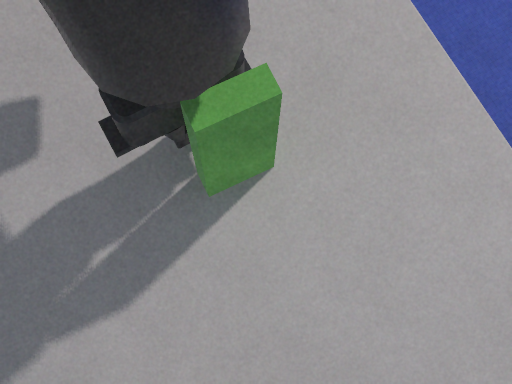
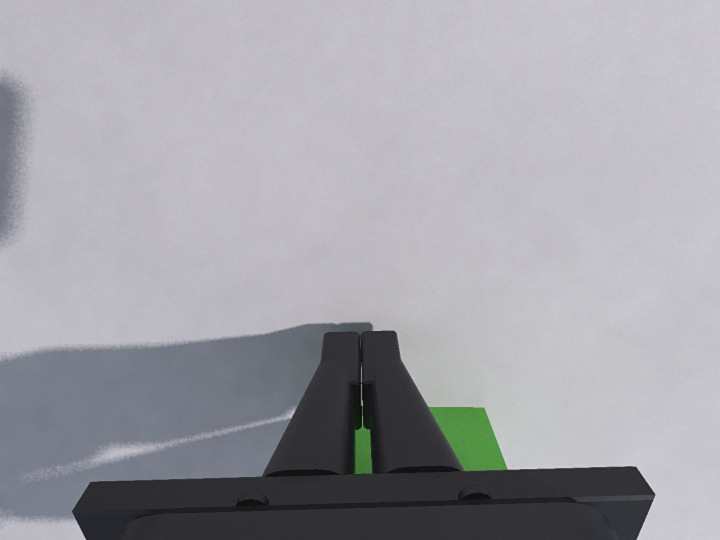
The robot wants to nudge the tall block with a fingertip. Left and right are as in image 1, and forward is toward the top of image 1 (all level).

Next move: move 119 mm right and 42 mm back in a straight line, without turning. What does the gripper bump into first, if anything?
The tall block
